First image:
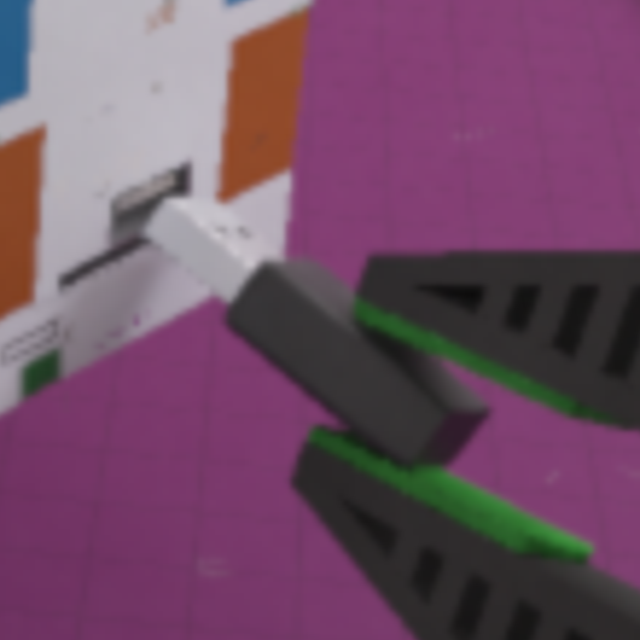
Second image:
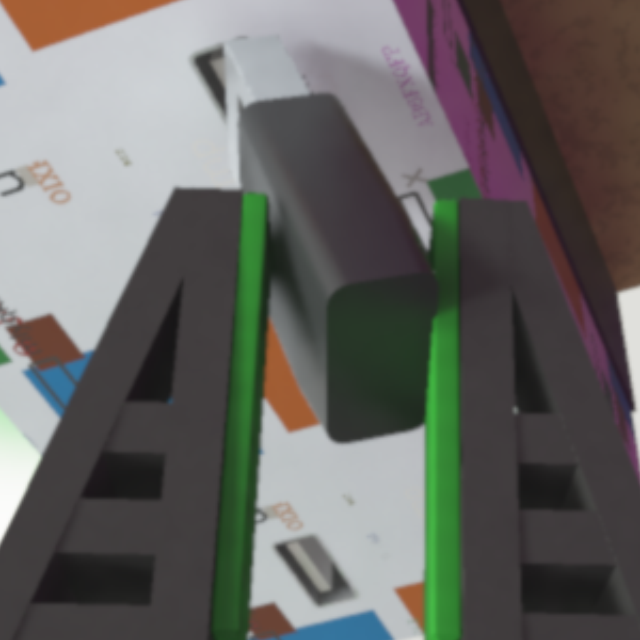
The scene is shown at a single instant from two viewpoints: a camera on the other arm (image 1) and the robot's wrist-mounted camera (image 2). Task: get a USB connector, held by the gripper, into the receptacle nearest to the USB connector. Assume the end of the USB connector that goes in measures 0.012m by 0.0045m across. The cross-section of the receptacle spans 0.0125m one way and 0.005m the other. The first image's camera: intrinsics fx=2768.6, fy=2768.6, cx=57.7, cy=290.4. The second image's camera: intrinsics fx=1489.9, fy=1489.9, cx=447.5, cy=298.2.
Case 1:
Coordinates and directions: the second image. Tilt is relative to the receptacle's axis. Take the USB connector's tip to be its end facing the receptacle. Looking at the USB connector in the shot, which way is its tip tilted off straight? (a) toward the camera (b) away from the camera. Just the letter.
b
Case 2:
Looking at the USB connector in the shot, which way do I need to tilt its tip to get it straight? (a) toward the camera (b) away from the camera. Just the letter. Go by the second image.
a
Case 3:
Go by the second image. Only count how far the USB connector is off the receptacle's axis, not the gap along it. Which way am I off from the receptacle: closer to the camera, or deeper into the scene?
Closer to the camera.
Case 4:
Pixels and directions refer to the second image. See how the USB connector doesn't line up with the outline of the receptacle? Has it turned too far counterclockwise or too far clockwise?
clockwise
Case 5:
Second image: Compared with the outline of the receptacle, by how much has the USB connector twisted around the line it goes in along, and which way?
Clockwise, 24.4°.
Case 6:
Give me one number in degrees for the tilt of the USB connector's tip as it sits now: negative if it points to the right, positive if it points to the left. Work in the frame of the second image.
+16.6°
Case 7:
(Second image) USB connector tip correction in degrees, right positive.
16.6
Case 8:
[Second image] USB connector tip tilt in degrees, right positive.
-16.6
